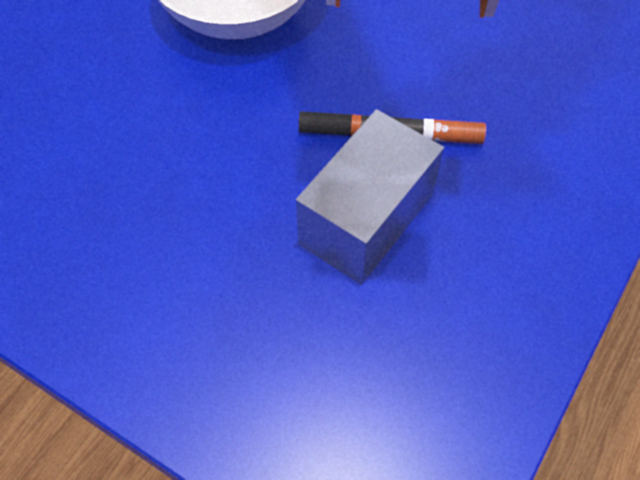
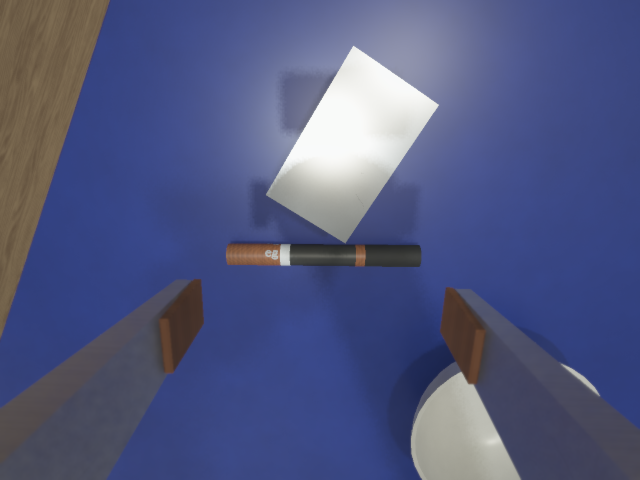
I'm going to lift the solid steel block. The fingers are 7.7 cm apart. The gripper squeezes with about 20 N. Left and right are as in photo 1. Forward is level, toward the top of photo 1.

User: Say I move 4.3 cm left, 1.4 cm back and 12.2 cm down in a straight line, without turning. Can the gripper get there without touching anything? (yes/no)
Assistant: no
